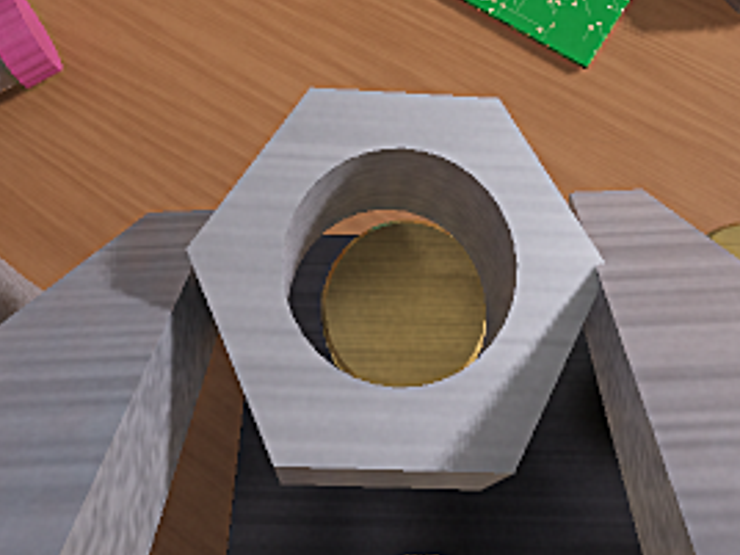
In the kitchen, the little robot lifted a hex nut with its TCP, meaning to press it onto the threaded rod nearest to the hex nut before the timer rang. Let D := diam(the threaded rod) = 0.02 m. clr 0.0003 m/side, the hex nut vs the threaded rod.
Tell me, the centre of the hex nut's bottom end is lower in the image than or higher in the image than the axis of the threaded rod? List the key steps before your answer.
Lower end at (387,307), threaded rod at (405,303)
Gap along the axis ≈ 8.1 mm
Pushed straight on, it lands at (392,322)
Its miss has a component of 18.9 px down in the image
Scale that way ≈ 9.46 px/mm
Offset = 18.9 / 9.46 = 2.0 mm
Answer: lower

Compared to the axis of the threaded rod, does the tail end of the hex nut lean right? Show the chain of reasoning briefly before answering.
Lower end at (387,307)
10 mm back along its center line: (394,280)
If it were straight, that would be at (379,285)
The difference has a component of 14.8 px right
At about 10.64 px/mm, that's 14.8 / 10.64 = 1.4 mm
Its tail end leans asin(1.4 / 10) = 8° that way, so its lower end points left
Answer: yes

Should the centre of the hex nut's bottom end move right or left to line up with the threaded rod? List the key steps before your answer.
Lower end at (387,307), threaded rod at (405,303)
Gap along the axis ≈ 8.1 mm
Pushed straight on, it lands at (392,322)
Its miss has a component of 12.9 px left
Scale that way ≈ 8.93 px/mm
Offset = 12.9 / 8.93 = 1.4 mm
Answer: right

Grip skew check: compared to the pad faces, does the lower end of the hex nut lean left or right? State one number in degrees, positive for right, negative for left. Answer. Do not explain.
-8

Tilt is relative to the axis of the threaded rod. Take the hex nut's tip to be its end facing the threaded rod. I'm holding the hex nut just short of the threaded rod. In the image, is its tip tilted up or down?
Down

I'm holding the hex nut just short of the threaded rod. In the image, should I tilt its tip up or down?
Up
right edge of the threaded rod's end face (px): (486,302)
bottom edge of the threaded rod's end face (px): (405,392)
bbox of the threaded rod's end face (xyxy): [325, 223, 486, 391]
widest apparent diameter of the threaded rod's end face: 170 px
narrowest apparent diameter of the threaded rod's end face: 160 px
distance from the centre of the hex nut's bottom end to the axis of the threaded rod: 2.5 mm
